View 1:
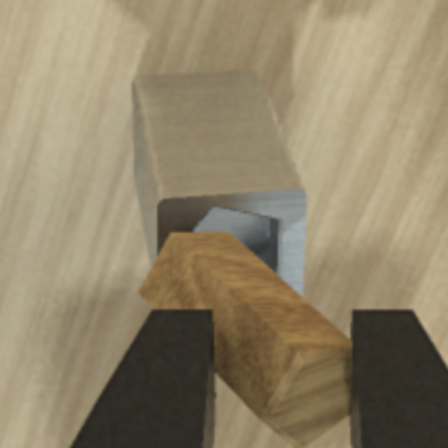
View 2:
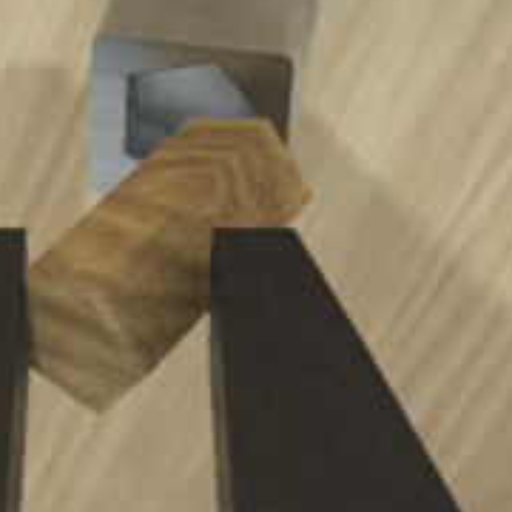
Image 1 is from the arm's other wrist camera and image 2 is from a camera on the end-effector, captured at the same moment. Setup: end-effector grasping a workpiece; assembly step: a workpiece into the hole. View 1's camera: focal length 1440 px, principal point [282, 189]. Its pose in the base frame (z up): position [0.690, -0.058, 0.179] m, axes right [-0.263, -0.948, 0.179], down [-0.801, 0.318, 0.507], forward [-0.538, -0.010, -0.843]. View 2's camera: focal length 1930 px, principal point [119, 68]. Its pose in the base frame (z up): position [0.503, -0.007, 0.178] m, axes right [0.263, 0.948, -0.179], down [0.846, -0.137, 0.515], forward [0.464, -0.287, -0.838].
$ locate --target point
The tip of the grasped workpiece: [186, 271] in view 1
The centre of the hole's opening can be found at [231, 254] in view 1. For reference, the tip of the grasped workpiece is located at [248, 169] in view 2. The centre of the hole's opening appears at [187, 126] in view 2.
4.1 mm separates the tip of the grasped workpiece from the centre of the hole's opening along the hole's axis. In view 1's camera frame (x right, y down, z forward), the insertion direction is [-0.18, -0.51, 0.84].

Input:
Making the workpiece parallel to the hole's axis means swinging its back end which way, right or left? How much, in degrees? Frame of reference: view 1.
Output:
left, 22°

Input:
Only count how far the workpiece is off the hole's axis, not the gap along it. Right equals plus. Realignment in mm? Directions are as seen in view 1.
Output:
5.8 mm

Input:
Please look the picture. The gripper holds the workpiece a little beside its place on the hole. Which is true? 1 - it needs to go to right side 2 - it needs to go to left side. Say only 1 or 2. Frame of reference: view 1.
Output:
1

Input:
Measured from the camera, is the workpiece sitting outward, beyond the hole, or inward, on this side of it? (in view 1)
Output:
Inward

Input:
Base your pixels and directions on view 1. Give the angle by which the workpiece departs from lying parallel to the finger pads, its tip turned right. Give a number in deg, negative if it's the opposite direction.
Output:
-32
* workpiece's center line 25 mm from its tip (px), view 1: [300, 381]
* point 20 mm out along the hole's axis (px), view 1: [258, 353]
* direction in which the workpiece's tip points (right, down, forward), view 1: [-0.53, -0.43, 0.73]
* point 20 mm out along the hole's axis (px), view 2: [151, 258]
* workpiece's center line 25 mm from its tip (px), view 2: [95, 322]
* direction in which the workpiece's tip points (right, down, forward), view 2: [0.53, -0.45, 0.72]
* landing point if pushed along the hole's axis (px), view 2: [254, 143]
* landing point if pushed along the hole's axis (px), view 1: [182, 252]

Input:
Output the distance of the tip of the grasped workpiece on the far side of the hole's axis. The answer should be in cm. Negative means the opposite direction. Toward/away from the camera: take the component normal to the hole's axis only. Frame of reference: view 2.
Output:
+0.01
